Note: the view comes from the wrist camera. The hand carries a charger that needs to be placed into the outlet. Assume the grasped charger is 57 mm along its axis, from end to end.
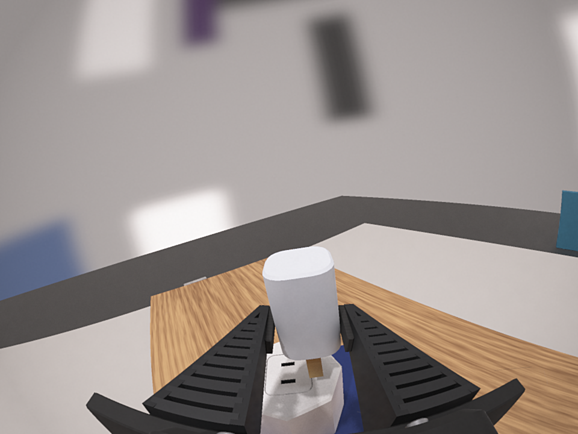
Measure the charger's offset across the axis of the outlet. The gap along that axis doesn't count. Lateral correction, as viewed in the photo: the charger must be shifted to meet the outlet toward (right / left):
Left

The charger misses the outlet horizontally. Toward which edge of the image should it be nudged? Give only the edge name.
left

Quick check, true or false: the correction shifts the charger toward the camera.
False
